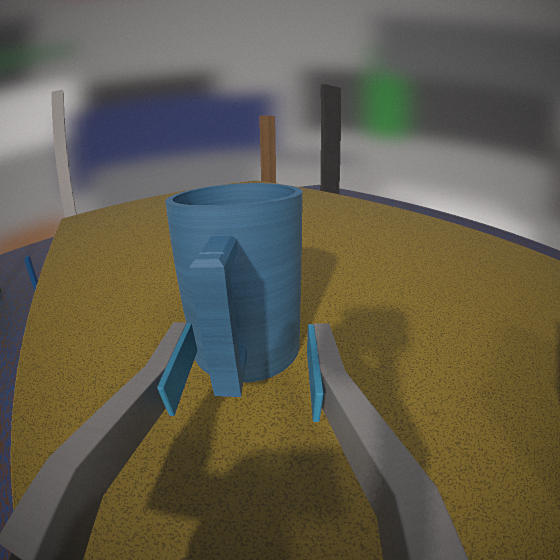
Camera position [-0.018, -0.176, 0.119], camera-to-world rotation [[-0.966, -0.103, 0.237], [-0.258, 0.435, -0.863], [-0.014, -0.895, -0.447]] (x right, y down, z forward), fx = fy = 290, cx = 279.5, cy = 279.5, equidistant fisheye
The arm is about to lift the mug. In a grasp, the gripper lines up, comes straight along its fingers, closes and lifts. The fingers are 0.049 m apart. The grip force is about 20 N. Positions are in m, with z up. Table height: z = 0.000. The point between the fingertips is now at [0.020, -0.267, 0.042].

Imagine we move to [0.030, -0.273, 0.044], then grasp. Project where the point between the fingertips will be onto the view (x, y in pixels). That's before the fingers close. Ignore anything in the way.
[234, 323]

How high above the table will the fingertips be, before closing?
0.044 m

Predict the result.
It's held firmly, and lifts cleanly.

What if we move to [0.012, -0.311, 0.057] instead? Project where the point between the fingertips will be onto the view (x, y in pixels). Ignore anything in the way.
[292, 267]

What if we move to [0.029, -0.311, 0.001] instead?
[264, 346]

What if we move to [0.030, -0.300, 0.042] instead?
[253, 298]

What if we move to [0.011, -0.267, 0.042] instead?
[271, 342]

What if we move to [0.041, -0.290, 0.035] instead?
[229, 316]

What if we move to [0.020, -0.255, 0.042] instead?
[239, 356]
